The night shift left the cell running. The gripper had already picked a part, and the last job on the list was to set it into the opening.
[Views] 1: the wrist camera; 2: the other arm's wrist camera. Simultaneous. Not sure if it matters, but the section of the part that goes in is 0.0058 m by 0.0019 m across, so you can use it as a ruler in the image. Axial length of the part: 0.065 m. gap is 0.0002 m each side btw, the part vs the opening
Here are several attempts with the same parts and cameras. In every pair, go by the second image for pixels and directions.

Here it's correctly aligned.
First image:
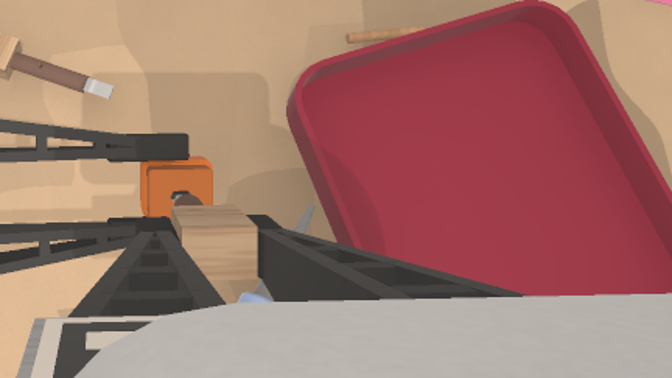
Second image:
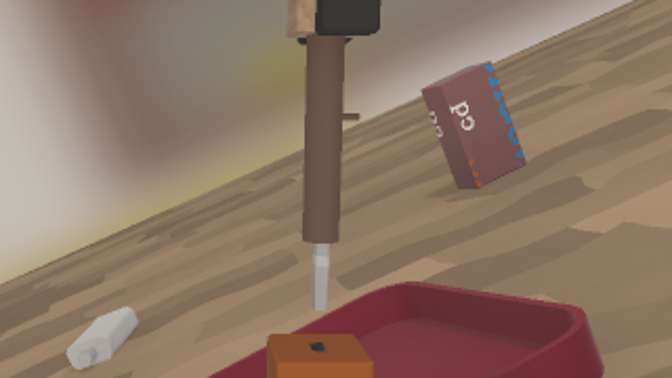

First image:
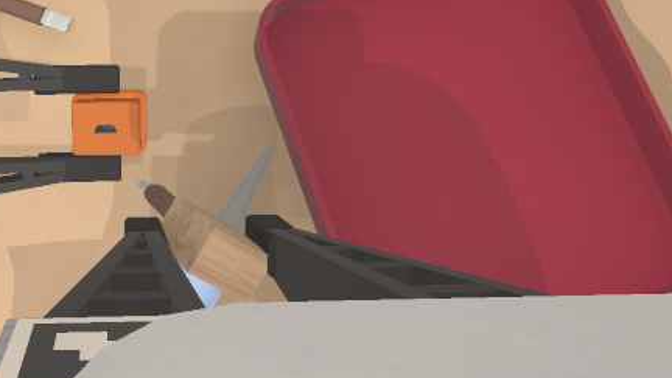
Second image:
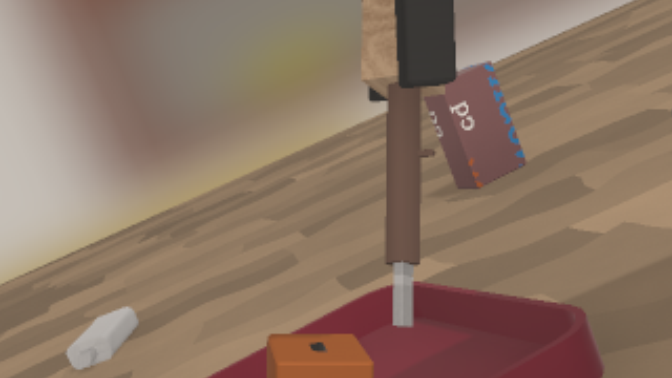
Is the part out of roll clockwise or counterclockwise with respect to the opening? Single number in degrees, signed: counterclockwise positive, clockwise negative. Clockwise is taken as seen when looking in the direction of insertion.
-32
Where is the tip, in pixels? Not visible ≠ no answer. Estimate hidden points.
[402, 326]
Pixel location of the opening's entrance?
[317, 347]
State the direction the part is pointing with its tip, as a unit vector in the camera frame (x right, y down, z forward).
[-0.02, 1.00, -0.04]
